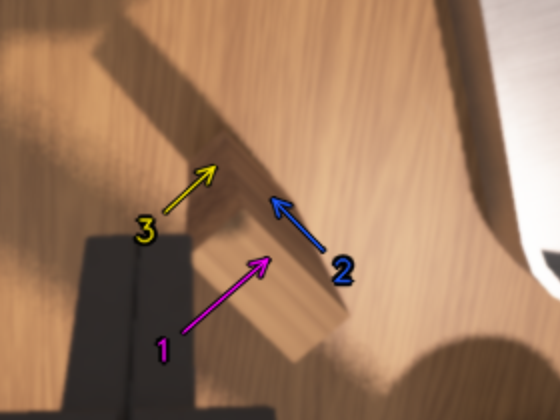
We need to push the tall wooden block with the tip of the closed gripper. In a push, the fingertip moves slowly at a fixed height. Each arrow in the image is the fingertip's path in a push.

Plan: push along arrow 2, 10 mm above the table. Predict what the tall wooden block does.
It slides, and turns counterclockwise by about 15° (seen from above).
